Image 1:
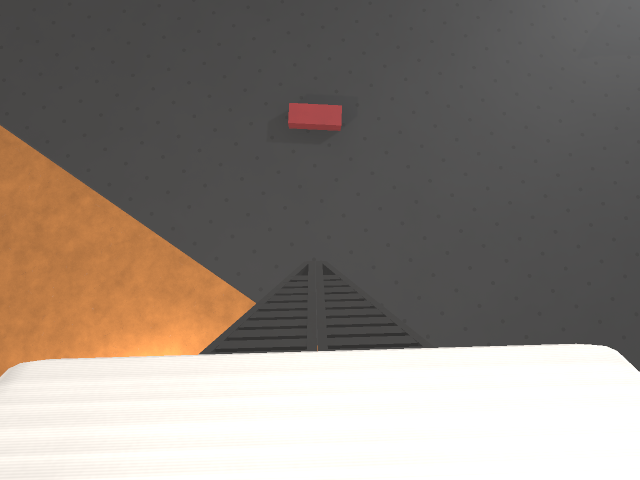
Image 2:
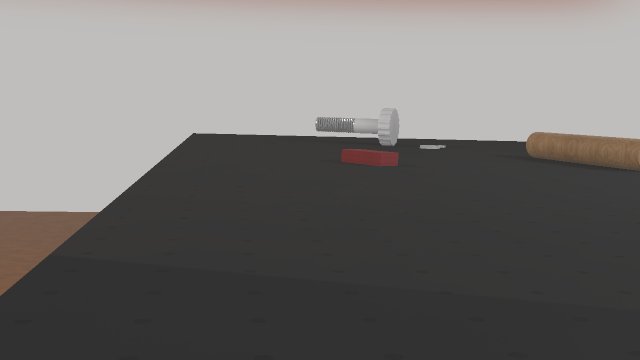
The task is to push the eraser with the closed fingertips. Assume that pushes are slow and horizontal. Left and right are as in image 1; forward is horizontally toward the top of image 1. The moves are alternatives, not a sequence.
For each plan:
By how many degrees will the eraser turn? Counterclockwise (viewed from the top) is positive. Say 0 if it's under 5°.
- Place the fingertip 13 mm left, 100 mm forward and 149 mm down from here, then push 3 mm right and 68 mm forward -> -56
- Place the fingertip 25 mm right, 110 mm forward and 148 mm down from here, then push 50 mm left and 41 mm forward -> -22
